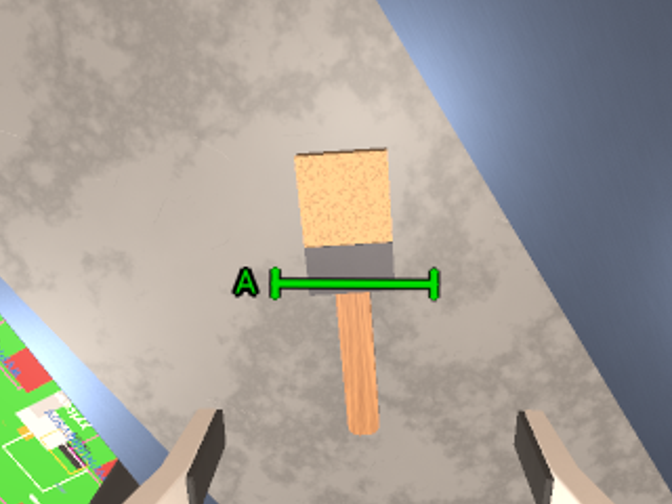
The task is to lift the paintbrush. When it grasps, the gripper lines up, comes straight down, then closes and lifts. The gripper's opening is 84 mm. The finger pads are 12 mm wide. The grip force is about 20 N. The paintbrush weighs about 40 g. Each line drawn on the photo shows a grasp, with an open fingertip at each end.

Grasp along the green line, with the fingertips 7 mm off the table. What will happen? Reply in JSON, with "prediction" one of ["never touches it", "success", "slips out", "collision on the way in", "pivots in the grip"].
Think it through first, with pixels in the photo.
Open fingertips: (275, 283) and (434, 284)
Way in: clear.
The fingers overlap it by 6 mm from their tips.
Width at the pads: 44 mm
Once gripped, the pads press on it head-on.
Weight: about 40 g
Center of mass: (351, 279), 3 mm horizontally from the middle of where it's gripped
The pads can hold that.
Answer: {"prediction": "success"}
